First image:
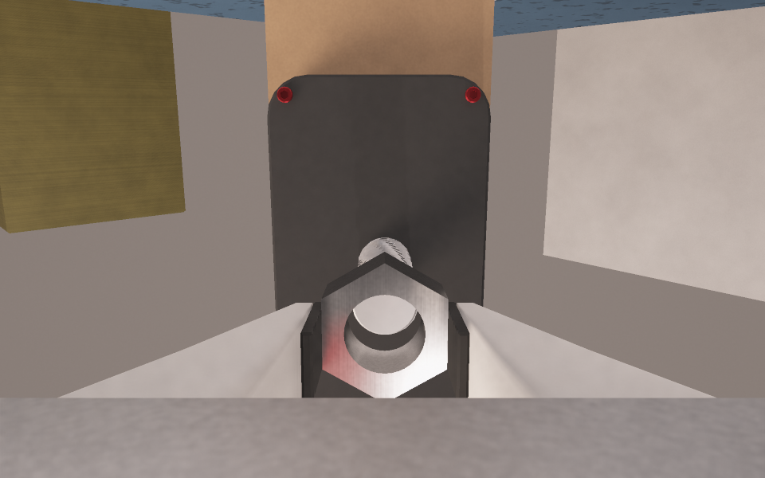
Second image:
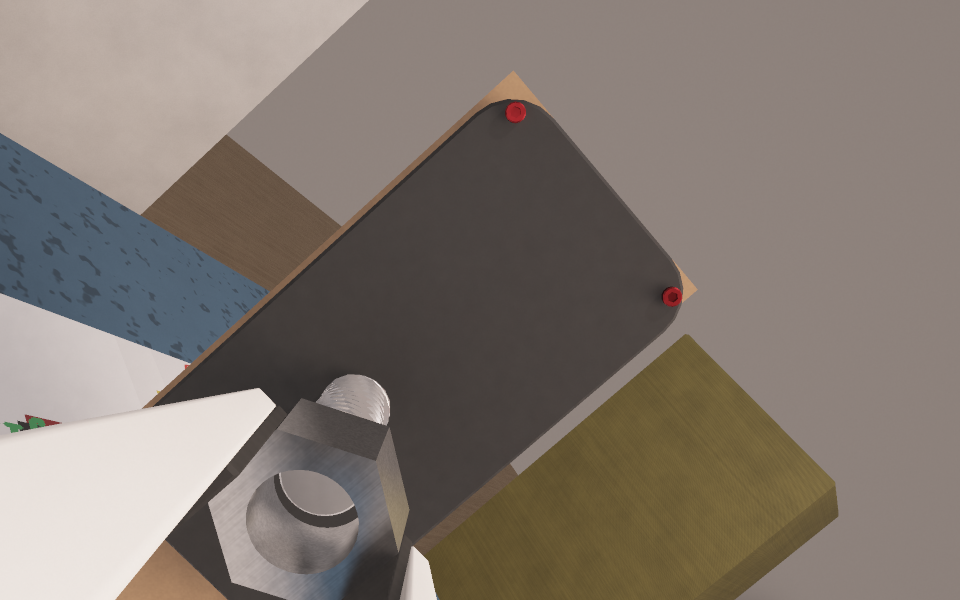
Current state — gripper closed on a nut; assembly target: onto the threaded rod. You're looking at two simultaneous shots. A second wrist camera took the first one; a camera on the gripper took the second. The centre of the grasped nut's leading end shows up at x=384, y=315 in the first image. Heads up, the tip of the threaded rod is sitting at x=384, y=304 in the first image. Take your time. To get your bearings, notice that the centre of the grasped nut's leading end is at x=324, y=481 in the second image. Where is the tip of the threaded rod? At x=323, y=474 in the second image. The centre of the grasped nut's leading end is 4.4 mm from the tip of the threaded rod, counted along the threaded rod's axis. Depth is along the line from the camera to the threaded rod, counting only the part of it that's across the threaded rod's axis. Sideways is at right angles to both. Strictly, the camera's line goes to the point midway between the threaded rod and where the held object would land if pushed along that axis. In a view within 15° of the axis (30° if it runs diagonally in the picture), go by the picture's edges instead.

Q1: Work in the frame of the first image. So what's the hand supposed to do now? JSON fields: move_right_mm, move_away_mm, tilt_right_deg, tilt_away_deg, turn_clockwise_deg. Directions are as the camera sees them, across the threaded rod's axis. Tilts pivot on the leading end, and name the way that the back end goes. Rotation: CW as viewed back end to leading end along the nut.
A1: {"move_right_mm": 0.1, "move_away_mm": -1.1, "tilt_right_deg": 0, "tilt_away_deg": 4, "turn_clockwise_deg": 0}
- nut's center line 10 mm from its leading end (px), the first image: x=384, y=329
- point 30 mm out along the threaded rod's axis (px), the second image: x=281, y=566
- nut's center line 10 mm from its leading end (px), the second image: x=308, y=510
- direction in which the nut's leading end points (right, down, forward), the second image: [0.02, -0.20, 0.98]
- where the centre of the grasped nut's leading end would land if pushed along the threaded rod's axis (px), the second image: x=328, y=471
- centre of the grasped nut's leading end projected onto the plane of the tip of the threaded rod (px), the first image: x=384, y=309
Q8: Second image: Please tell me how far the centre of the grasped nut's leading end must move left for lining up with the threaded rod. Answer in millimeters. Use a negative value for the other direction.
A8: +0.5
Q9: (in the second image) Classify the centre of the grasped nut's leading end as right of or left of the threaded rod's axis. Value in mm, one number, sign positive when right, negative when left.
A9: +0.5
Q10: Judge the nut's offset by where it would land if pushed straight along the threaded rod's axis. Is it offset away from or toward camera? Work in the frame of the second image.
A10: Toward
